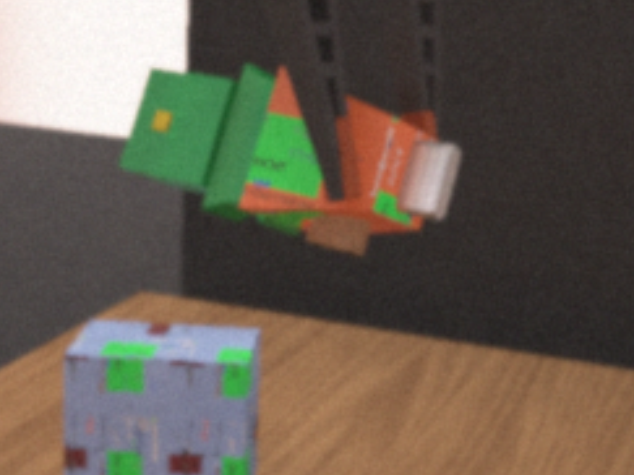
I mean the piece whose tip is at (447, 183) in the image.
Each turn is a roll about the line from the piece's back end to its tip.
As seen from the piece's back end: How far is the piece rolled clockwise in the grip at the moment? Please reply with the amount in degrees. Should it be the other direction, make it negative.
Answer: -19

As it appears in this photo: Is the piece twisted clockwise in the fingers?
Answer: yes
